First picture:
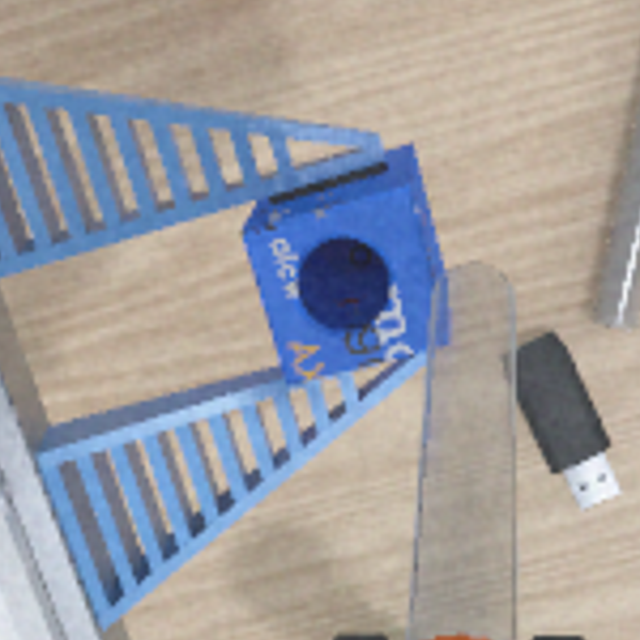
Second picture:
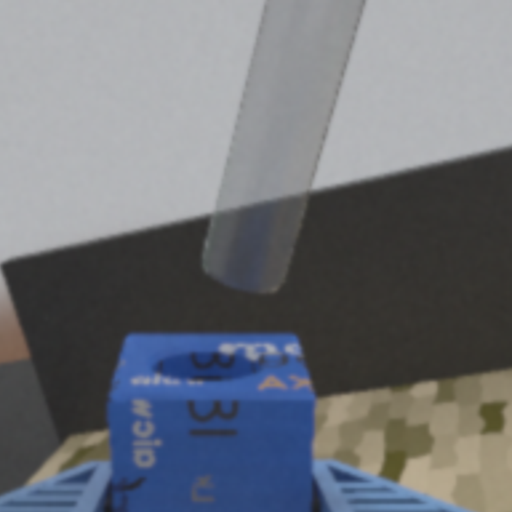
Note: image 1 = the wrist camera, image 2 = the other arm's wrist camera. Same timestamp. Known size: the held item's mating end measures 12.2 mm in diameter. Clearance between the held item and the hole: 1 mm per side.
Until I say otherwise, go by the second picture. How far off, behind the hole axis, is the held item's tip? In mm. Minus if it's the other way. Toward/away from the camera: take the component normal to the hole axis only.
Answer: 18.6
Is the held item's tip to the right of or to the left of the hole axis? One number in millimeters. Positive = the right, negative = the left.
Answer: 4.7
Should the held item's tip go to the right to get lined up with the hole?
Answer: No
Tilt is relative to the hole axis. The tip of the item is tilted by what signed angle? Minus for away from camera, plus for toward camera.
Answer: -6°
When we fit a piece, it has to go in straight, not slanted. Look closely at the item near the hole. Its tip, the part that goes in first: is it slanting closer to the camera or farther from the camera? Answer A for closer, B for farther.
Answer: B
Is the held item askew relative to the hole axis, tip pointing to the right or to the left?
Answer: Left
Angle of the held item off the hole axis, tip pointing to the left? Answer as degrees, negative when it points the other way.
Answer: 14
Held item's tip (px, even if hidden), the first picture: (473, 298)
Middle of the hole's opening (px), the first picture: (343, 286)
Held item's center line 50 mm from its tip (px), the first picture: (466, 498)
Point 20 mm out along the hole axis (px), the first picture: (336, 319)
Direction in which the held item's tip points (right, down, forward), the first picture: [0.06, -0.65, 0.76]
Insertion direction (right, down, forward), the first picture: [0.03, -0.43, 0.90]
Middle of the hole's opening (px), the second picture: (206, 361)
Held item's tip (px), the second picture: (241, 277)
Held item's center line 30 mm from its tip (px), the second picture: (299, 60)
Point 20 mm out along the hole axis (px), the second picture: (205, 203)
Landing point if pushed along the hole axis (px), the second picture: (240, 323)
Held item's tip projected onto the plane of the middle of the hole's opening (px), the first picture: (472, 287)
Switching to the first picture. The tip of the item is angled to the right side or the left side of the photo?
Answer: It is angled to the right side.
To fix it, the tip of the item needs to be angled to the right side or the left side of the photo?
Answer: It needs to be angled to the left side.
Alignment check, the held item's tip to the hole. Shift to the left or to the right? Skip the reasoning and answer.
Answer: Left
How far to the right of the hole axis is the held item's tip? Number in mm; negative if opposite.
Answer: 19.2
